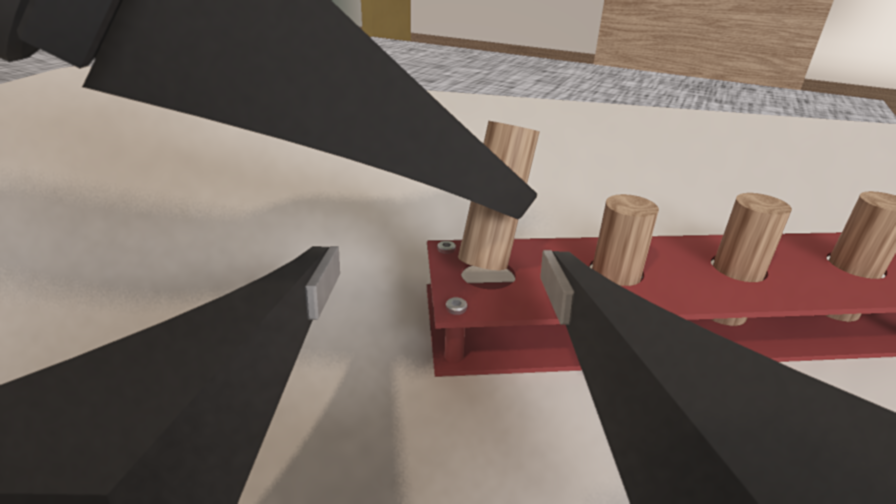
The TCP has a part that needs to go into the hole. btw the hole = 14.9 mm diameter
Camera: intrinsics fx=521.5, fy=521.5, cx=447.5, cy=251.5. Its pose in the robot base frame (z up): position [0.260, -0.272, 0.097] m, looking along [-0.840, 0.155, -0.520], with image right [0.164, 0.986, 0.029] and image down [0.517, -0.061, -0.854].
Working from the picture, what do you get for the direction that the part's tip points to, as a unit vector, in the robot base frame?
[0.27, -0.22, -0.94]

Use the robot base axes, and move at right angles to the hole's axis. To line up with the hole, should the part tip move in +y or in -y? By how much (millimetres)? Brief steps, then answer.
Move right ≈ 1.8 mm, along [0.27, 0.96, 0.00]
Move away from the camera ≈ 1.0 mm, along [-0.96, 0.27, 0.00]
y: 1.8 × 0.96 + 1.0 × 0.27 = 2.0 mm
Final answer: +y, 2.0 mm

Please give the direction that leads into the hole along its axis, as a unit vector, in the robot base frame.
[0.00, 0.00, -1.00]

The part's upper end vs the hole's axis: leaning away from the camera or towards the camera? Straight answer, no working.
away

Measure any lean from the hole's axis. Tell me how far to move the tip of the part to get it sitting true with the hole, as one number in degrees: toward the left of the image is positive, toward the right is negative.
-8°

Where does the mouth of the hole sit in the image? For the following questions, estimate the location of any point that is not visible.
[488, 273]

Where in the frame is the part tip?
[482, 262]

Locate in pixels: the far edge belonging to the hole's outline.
[489, 259]

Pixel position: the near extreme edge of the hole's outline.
[487, 289]

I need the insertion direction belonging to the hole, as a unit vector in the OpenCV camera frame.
[-0.03, 0.85, 0.52]

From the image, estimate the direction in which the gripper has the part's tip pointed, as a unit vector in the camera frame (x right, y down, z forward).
[-0.20, 0.95, 0.23]

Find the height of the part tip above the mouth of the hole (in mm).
4.2 mm

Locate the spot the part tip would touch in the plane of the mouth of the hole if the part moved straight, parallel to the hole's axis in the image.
[481, 275]
